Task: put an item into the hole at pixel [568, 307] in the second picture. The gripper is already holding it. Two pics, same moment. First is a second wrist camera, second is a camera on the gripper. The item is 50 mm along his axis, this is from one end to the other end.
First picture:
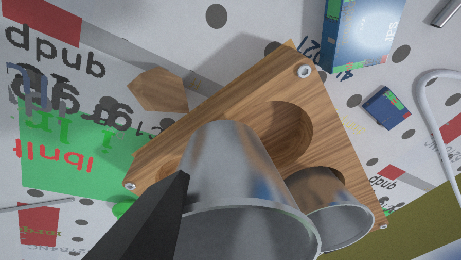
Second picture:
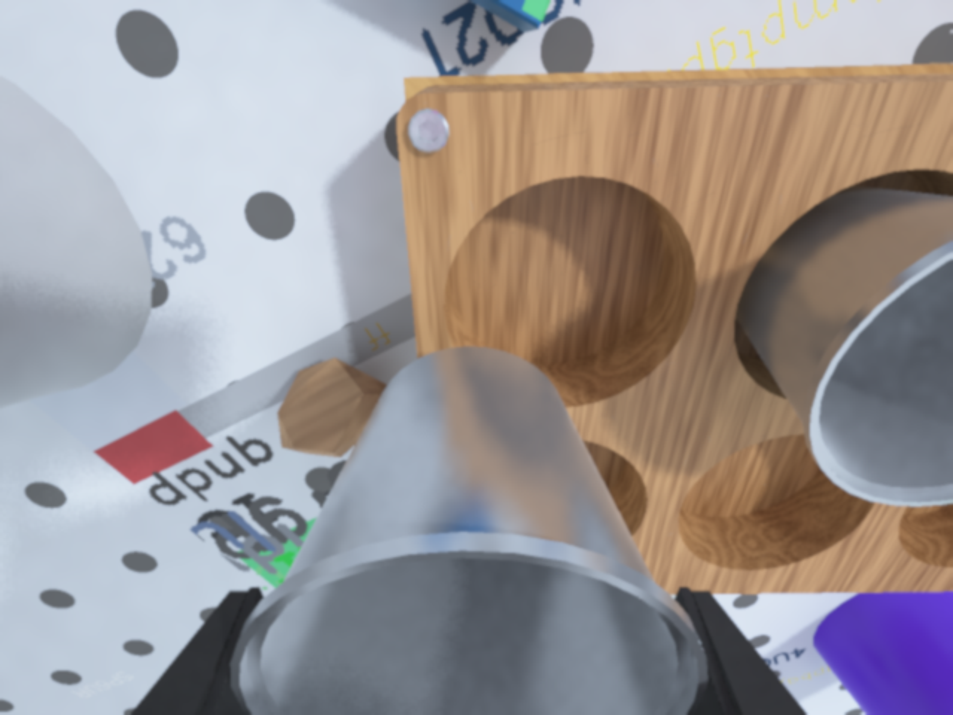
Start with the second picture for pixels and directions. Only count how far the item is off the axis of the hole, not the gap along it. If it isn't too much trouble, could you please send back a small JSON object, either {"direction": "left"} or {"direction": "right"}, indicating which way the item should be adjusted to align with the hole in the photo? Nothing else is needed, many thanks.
{"direction": "right"}
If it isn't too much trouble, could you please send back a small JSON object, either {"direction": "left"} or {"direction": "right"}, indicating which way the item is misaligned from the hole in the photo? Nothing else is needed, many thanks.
{"direction": "left"}
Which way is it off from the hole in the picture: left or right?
Left
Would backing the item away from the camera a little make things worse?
Yes
